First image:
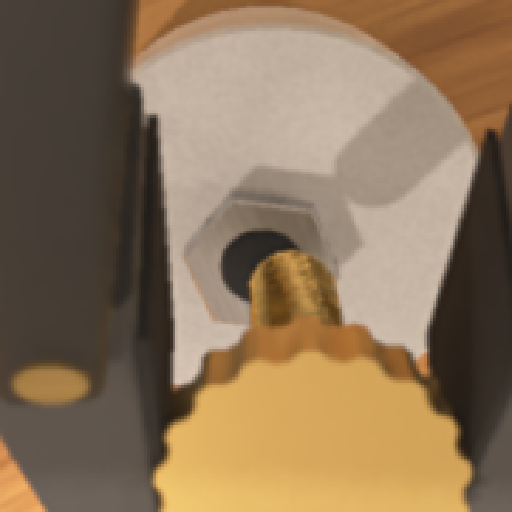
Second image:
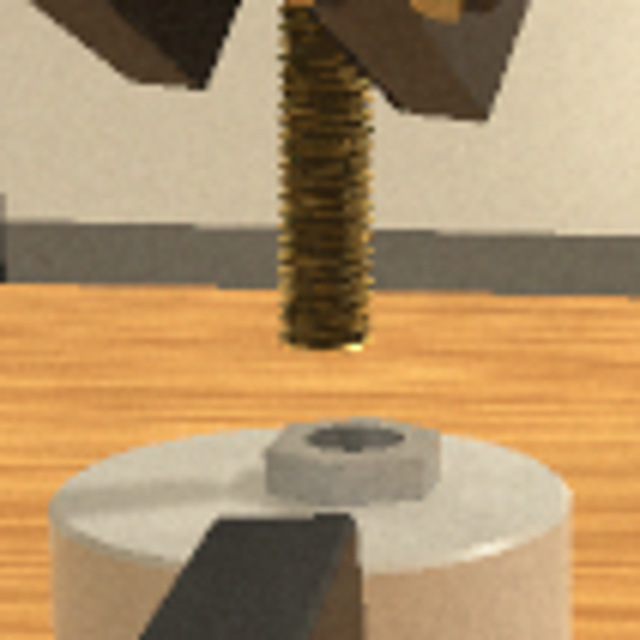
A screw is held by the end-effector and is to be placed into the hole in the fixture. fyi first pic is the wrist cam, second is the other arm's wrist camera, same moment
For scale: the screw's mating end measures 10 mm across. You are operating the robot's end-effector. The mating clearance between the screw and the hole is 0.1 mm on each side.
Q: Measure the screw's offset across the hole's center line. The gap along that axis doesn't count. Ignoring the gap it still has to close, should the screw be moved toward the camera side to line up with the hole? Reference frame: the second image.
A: Yes

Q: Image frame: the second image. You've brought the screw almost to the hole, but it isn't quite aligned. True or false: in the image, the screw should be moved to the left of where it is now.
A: False

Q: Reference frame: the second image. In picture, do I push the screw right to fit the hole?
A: Yes

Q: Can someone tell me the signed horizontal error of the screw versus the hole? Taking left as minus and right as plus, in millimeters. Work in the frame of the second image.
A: -2.9 mm
